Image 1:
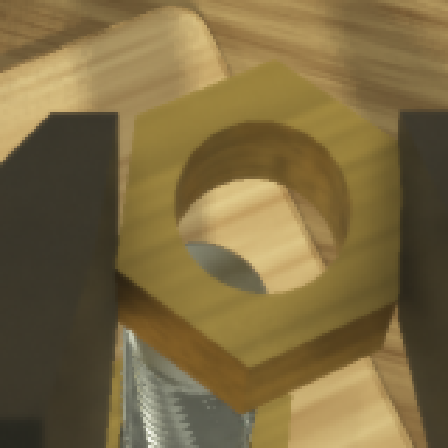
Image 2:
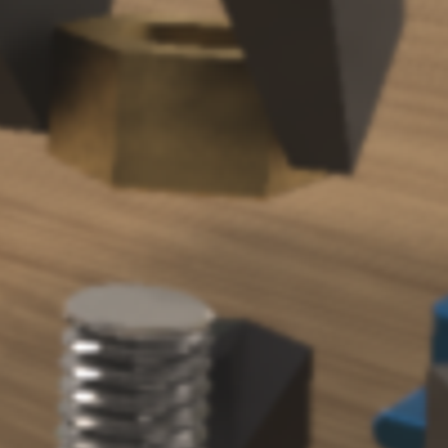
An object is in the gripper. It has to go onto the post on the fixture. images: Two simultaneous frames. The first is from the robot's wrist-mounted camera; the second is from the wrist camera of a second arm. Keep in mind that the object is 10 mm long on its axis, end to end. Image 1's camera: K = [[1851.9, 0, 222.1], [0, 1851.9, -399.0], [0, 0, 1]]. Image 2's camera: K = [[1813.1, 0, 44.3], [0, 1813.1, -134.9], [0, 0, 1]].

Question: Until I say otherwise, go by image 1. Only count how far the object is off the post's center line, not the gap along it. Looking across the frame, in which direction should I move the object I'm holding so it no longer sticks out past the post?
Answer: To the left.
